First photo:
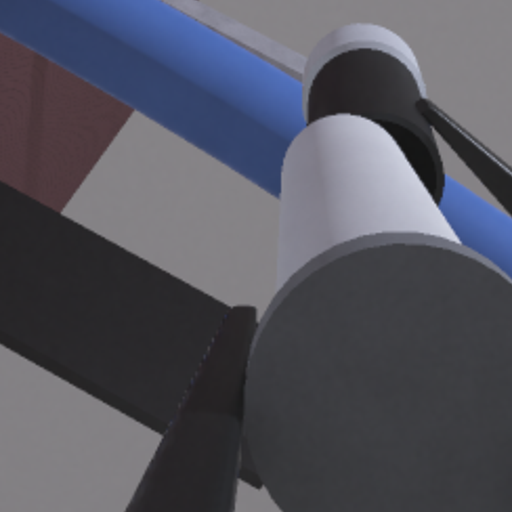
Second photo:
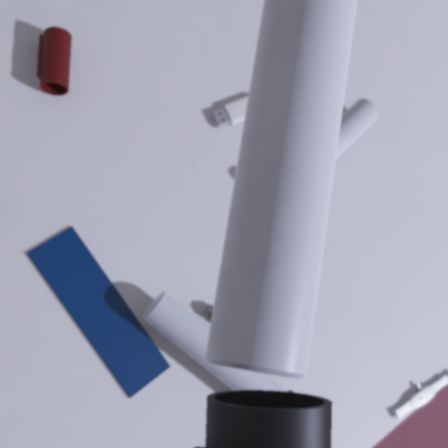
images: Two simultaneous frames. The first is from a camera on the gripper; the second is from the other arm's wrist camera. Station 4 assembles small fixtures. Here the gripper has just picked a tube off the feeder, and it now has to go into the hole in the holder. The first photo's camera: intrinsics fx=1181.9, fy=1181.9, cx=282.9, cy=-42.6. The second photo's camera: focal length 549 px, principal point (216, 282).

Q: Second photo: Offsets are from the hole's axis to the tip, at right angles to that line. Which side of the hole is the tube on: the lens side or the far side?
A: the far side

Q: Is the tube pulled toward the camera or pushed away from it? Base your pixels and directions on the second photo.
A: pushed

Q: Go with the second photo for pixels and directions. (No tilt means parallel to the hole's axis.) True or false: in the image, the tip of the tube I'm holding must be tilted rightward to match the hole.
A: True

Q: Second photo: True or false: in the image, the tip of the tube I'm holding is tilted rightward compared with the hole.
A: False

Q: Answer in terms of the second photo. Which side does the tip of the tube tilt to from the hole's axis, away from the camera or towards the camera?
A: towards
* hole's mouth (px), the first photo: (374, 179)
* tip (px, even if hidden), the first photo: (343, 175)
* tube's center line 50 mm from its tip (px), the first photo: (358, 232)
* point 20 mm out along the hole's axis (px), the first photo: (379, 217)
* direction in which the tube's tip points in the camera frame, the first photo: [0.01, 0.02, 1.00]
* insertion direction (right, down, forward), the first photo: [0.03, -0.15, 0.99]
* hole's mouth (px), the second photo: (268, 398)
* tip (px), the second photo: (254, 371)
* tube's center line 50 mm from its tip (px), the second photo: (285, 165)
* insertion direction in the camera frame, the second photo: [-0.03, 1.00, -0.05]
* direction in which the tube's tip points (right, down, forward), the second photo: [-0.16, 0.97, -0.16]
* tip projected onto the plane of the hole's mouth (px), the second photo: (253, 394)
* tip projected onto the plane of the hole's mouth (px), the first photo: (342, 167)
